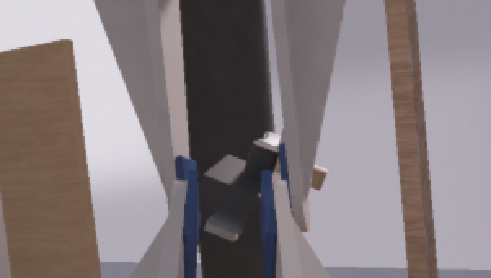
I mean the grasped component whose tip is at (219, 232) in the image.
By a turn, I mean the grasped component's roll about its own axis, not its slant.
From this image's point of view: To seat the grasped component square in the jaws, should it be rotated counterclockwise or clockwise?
Counterclockwise
